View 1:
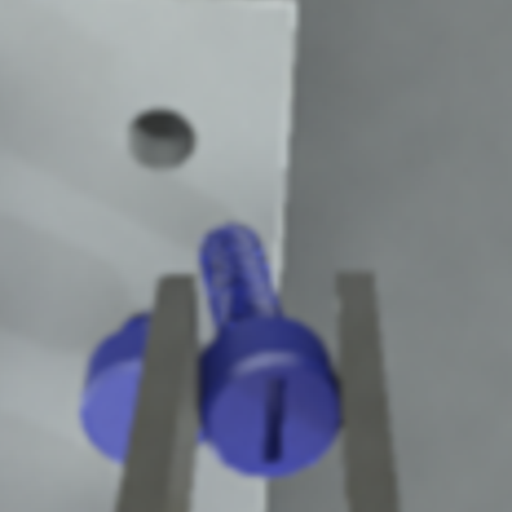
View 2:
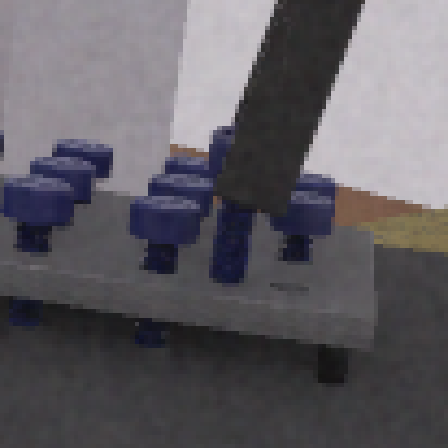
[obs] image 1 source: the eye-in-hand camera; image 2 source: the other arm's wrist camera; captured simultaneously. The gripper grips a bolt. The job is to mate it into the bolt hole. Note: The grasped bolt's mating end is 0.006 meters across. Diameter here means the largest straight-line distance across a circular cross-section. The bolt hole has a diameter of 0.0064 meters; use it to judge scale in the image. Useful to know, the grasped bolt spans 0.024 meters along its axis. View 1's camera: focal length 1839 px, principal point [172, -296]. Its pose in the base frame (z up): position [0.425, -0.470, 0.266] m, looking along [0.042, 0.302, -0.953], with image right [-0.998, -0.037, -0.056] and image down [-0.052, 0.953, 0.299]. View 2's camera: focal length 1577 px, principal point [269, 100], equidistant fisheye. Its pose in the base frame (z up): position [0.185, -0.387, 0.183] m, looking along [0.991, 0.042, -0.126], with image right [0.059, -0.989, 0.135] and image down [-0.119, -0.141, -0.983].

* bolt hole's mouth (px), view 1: [160, 139]
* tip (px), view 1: [229, 250]
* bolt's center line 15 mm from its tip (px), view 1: [256, 352]
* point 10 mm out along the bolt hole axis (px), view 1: [153, 202]
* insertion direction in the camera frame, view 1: [0.06, -0.30, 0.95]
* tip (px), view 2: [226, 277]
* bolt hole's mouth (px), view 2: [288, 287]
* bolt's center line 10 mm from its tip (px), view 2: [235, 219]
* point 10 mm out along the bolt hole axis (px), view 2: [297, 227]
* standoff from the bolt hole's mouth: 1.8 mm
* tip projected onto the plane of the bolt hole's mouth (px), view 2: [225, 288]
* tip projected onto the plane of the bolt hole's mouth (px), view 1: [230, 238]

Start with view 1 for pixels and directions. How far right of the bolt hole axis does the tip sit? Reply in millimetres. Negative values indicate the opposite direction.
6.9

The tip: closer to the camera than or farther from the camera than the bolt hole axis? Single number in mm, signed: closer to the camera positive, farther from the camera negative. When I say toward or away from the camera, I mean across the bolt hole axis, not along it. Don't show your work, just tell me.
-9.6

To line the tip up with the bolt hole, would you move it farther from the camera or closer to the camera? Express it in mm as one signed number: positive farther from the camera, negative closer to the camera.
-9.6

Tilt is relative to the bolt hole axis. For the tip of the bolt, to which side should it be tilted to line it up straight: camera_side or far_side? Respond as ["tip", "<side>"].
["tip", "camera_side"]

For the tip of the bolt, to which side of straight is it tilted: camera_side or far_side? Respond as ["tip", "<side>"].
["tip", "far_side"]

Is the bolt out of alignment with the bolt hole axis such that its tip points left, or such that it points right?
left

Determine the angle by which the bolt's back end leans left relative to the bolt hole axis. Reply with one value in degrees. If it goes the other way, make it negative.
-10

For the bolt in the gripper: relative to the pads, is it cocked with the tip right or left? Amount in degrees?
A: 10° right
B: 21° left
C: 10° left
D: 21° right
C

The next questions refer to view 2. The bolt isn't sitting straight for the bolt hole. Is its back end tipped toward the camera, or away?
Toward

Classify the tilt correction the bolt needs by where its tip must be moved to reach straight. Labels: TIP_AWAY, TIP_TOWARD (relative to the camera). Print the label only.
TIP_TOWARD
